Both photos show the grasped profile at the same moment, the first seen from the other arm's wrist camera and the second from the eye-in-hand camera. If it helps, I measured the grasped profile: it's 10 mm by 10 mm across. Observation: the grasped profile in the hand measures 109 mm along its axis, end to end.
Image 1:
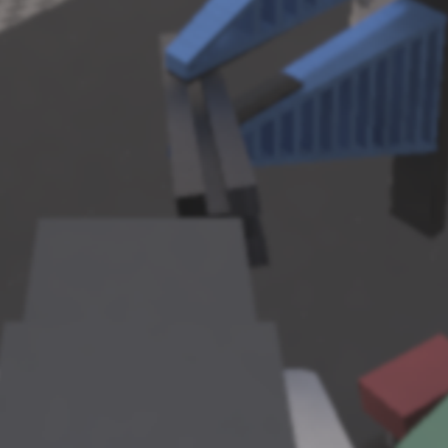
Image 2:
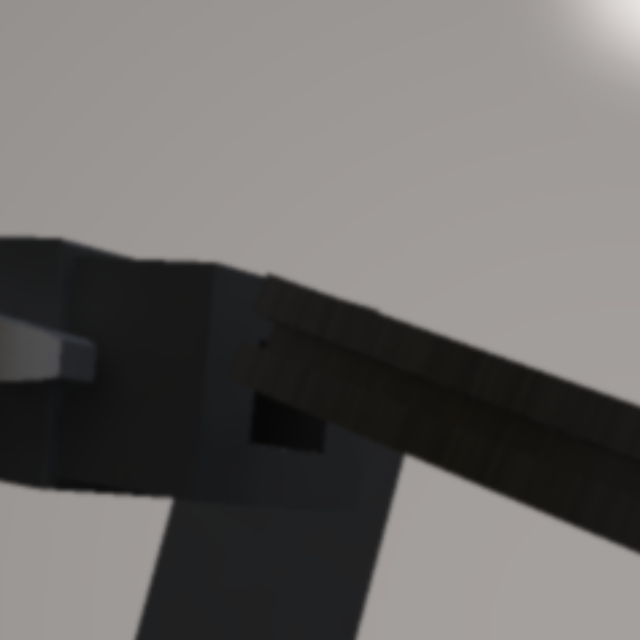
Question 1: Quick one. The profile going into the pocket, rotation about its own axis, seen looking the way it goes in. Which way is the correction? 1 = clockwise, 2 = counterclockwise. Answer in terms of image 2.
2
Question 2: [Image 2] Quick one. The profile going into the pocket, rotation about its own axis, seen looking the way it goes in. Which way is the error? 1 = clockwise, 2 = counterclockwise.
1
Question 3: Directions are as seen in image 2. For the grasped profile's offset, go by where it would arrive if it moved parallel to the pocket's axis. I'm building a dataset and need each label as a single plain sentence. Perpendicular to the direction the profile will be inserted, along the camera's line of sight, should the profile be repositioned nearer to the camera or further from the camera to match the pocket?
It should be repositioned further from the camera.
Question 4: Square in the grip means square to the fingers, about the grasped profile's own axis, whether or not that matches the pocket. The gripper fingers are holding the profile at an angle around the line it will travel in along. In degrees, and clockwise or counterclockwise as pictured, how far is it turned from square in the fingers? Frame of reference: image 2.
6.9 degrees, clockwise
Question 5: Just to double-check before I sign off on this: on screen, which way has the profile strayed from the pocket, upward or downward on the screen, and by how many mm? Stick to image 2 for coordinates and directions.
Upward, 5 mm
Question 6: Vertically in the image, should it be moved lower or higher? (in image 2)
Lower
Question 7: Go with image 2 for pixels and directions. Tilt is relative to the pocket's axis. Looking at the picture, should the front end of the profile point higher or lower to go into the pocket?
lower
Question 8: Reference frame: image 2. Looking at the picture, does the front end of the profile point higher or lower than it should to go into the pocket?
higher
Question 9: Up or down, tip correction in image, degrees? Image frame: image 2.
Down 11.9°
